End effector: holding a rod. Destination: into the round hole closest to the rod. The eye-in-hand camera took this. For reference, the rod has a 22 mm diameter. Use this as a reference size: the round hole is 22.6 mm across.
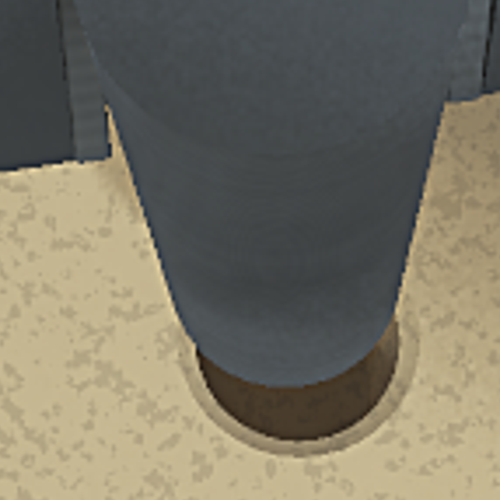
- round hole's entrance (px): [299, 336]
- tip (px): [285, 271]
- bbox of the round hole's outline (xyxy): [195, 235, 401, 438]
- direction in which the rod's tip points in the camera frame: [-0.01, 0.09, 1.00]
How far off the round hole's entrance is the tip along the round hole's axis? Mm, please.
Can't tell exactly from nearly end-on: probably 15 to 39 mm. A side view would help.
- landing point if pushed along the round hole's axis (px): [266, 334]
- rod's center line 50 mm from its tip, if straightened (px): [330, 117]
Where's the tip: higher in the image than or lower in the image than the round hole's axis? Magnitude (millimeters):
higher, 0.1 mm
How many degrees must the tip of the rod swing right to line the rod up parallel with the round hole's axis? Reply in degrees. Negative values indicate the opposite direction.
-4
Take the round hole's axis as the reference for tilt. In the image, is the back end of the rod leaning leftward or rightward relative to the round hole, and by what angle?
Leftward, 4°
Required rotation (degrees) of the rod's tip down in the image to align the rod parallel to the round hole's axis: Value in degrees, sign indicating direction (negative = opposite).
1
